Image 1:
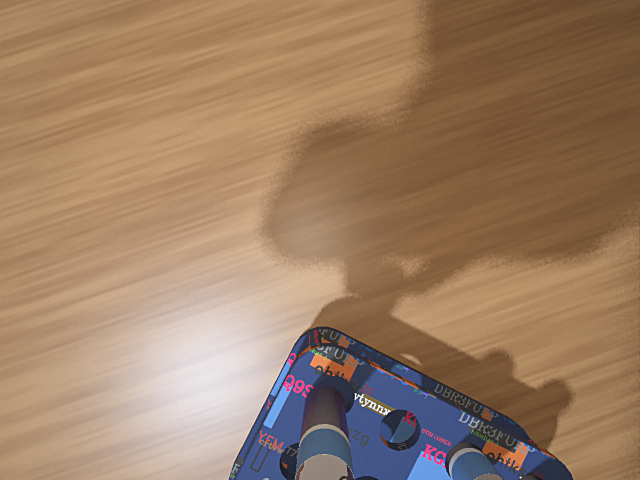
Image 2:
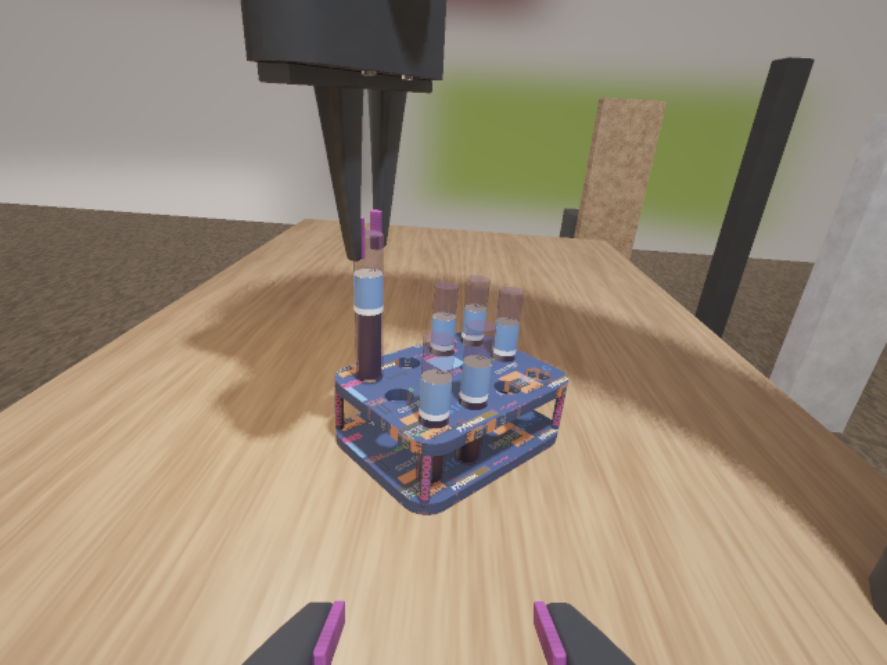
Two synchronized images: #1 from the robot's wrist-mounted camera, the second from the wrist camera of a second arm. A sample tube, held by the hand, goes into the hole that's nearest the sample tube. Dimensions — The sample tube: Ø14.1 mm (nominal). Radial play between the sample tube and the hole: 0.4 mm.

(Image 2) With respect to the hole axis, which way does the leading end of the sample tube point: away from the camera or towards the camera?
away
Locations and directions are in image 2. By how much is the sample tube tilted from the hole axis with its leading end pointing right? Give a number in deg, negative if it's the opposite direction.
1
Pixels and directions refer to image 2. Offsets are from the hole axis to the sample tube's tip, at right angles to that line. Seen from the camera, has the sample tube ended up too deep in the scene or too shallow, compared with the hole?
Too shallow
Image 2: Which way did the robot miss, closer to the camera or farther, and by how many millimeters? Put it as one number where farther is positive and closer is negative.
-4 mm
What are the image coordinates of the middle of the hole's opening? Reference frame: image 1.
[334, 396]
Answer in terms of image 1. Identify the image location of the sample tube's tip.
[324, 404]
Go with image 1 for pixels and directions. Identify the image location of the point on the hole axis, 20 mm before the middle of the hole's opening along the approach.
[337, 416]
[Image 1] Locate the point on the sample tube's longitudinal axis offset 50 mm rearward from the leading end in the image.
[324, 469]
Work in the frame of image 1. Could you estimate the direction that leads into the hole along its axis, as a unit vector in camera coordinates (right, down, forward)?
[-0.03, 0.01, 1.00]
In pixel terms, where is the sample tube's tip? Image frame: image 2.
[369, 376]
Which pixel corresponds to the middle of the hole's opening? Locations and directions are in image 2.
[369, 375]
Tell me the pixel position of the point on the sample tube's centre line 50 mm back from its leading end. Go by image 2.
[368, 288]
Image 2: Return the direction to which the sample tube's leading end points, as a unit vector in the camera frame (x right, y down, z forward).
[-0.05, 0.89, 0.45]
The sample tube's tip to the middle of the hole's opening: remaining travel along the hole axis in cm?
0.2 cm
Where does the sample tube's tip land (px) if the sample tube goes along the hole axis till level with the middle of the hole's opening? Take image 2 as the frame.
[369, 379]
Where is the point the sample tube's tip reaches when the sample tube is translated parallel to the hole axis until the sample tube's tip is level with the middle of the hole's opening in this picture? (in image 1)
[324, 402]
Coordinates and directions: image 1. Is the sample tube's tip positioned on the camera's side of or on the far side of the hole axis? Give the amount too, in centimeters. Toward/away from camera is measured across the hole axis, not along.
far side, 0.1 cm
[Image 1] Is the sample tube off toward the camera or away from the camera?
away from the camera
